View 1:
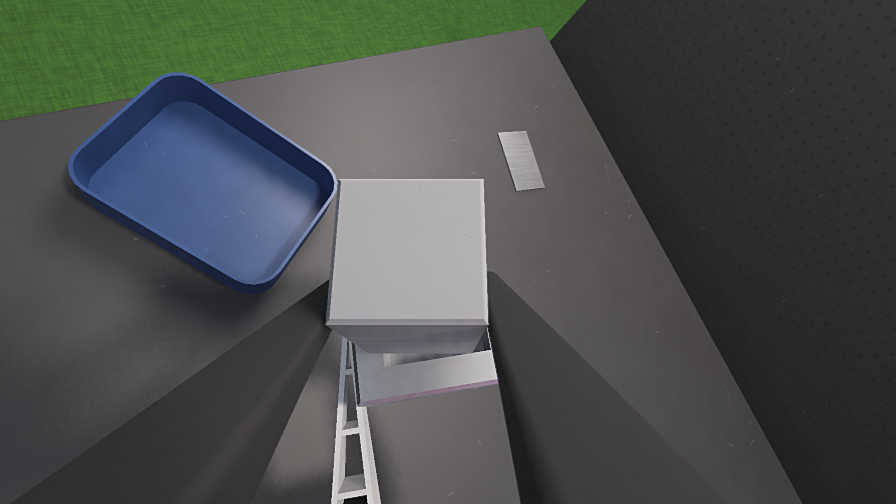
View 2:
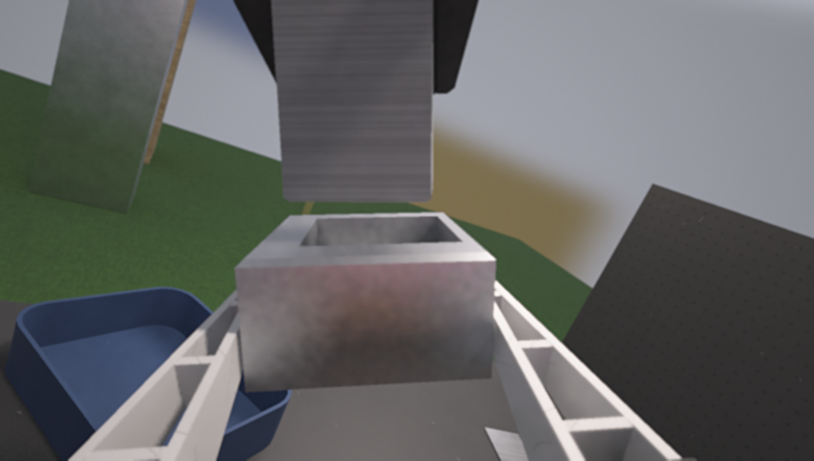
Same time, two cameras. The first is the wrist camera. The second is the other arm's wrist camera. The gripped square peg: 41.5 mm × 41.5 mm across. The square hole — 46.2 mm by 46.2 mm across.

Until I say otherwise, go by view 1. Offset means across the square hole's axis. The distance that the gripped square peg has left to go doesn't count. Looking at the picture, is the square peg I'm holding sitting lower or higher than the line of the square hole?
lower
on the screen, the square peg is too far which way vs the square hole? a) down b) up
a
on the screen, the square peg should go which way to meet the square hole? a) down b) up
b
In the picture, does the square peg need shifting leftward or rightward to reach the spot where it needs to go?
It needs shifting rightward.
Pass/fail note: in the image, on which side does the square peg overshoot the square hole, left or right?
Left
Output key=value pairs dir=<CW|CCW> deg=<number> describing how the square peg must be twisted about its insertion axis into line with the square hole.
dir=CCW deg=9
